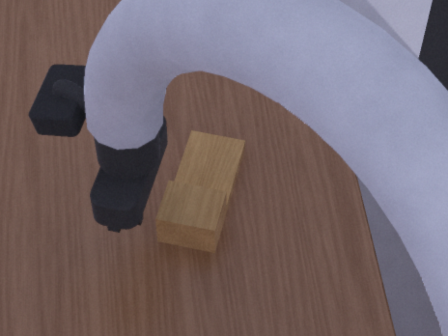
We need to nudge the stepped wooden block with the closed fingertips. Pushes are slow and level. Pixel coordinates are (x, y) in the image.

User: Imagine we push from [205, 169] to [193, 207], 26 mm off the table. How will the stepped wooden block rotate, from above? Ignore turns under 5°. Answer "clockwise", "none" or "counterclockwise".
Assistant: none
